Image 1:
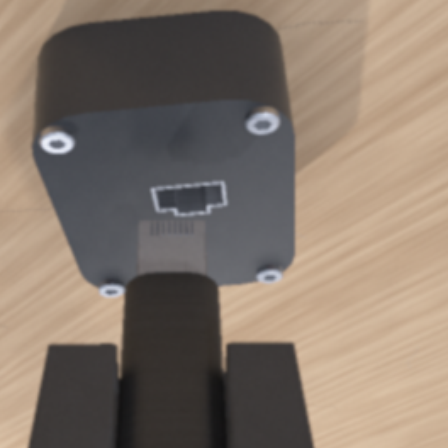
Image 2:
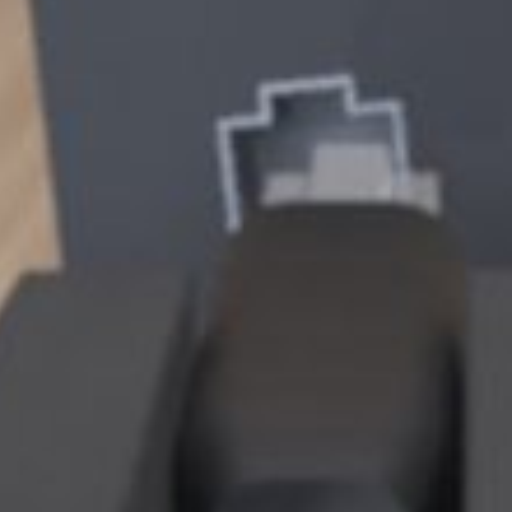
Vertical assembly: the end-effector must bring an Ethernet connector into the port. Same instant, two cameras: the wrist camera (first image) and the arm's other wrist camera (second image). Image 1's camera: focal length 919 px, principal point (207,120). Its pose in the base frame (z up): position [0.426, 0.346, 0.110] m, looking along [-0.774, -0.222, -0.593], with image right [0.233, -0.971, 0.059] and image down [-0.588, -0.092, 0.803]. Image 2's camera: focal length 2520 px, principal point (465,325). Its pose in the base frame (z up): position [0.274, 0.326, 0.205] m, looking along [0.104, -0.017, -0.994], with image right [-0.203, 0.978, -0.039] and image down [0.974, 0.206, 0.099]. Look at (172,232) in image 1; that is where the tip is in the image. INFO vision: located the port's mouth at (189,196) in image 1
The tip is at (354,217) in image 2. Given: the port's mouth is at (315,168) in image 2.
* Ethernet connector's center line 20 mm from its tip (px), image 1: (171,321)
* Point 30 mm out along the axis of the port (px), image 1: (198,350)
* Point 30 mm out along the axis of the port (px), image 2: (267,186)
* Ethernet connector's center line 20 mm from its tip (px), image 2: (341,322)
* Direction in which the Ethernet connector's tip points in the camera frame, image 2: [0.00, -0.37, 0.93]
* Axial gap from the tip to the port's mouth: 9.3 mm
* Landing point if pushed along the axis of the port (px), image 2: (364,210)
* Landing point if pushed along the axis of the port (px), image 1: (170,188)
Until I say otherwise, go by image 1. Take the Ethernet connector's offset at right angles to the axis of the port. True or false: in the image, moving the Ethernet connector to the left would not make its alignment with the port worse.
False
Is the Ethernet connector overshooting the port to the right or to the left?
left
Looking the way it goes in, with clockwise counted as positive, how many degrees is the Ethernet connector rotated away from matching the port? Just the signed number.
+7
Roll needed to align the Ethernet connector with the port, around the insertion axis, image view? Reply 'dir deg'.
ccw 7
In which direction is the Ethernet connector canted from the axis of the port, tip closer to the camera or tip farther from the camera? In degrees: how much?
16° farther
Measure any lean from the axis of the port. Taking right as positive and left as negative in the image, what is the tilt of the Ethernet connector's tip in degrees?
2°
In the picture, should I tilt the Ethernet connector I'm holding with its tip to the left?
Yes
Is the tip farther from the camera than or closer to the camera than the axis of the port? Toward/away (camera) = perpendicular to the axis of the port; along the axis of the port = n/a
Closer
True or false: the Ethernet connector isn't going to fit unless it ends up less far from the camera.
False
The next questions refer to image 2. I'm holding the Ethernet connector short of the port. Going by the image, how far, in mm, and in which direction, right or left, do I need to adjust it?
3.6 mm, left
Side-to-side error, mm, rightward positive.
3.6 mm
